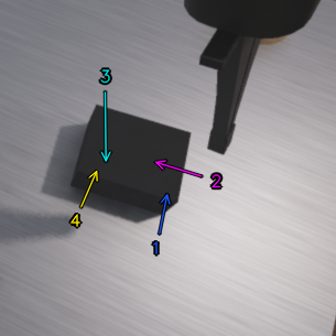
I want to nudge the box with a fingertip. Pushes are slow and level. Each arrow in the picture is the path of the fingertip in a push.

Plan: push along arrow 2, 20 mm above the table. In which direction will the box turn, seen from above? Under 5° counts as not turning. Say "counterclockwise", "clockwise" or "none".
none
